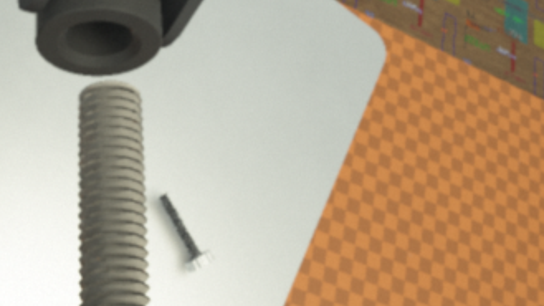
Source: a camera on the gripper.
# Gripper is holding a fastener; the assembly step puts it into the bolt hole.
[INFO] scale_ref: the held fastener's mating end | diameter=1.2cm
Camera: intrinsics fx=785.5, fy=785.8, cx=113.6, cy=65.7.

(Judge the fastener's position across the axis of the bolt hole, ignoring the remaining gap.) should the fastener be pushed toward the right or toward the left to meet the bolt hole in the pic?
toward the left
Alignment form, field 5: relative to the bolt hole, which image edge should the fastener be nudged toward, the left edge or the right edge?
Left edge
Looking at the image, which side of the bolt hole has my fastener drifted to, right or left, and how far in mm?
Right, 2 mm
